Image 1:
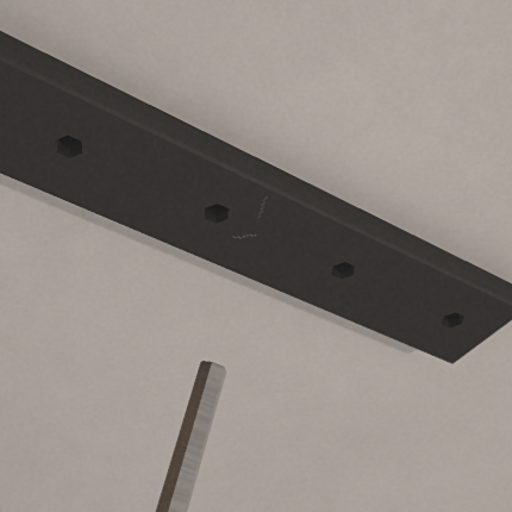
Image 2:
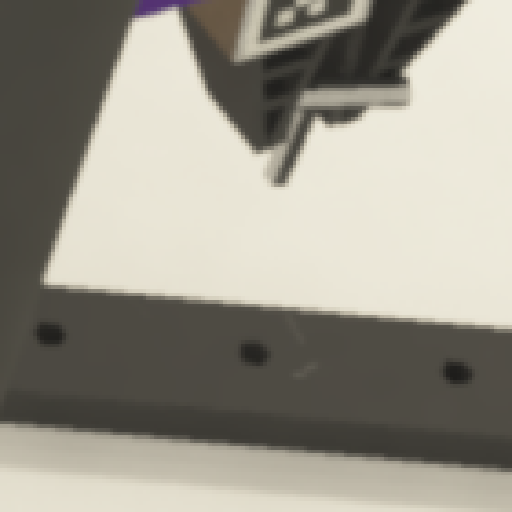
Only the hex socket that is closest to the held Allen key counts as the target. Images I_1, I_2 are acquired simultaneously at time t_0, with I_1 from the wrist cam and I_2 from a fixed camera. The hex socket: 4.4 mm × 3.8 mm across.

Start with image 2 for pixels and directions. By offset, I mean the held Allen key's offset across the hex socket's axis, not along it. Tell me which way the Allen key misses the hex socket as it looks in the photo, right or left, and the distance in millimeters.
Left, 2 millimeters

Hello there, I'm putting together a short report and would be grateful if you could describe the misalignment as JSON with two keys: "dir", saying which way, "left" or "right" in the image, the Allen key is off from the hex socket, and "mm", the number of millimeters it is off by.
{"dir": "left", "mm": 2}

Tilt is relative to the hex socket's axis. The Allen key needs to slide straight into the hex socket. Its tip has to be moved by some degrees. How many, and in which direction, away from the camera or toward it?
28 degrees, toward the camera.

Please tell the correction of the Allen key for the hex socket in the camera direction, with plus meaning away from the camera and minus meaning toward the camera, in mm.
-1 mm

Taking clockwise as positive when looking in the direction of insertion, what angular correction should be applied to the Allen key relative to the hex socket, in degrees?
7°

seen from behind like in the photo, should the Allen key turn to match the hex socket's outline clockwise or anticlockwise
clockwise
